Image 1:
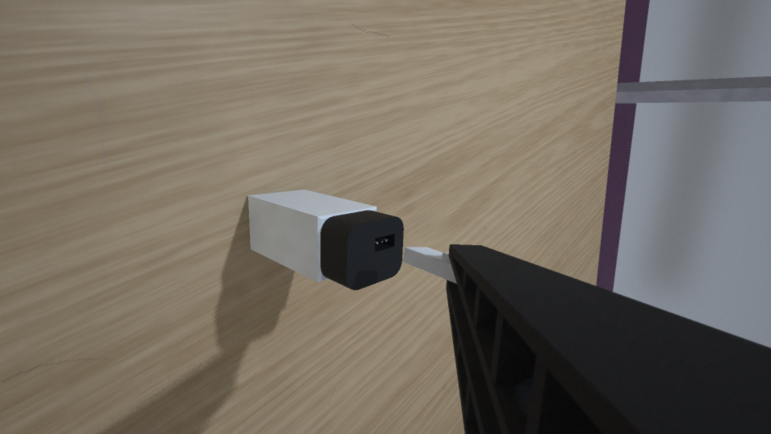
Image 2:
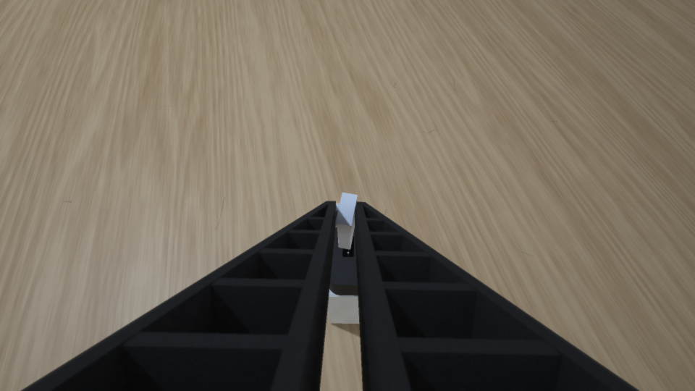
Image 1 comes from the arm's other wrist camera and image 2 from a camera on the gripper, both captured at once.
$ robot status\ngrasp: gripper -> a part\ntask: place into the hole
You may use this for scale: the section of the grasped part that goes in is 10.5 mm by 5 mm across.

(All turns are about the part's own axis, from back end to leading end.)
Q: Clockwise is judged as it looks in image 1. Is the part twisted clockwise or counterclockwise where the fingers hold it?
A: clockwise
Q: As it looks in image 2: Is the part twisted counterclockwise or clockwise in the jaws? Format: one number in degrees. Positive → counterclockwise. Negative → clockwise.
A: -10
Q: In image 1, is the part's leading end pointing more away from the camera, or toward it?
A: away
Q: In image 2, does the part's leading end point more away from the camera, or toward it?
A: away
